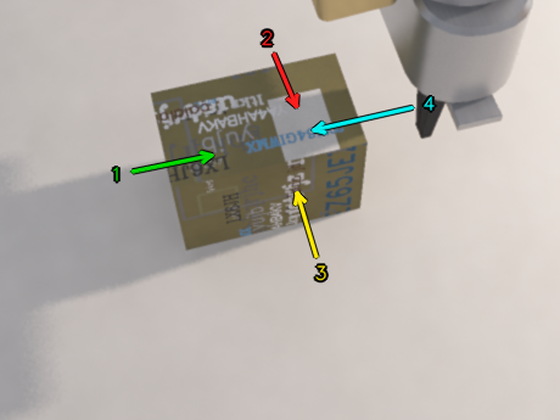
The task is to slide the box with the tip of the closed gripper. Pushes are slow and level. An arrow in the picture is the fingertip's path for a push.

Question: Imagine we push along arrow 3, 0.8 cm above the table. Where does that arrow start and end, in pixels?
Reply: From [316, 256] to [297, 193]

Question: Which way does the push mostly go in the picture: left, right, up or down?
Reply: up

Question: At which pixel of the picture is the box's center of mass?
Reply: [259, 153]

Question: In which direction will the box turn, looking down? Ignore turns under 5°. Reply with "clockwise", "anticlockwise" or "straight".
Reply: anticlockwise
